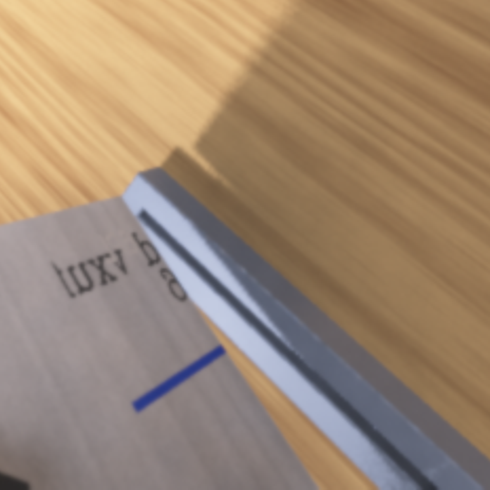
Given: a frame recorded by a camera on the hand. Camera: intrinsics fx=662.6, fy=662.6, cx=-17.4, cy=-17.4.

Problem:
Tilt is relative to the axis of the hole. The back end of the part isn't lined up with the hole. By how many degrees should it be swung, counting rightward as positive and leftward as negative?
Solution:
+6°
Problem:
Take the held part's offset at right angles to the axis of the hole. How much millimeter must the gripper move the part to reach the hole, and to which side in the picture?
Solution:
4.8 mm to the right
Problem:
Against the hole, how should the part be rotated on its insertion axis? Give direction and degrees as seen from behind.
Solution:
Anticlockwise 12°
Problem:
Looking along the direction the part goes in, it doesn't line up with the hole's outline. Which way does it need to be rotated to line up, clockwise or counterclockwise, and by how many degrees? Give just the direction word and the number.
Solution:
counterclockwise 12
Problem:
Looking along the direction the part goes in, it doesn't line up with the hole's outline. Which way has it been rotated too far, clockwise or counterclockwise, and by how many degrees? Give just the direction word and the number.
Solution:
clockwise 12
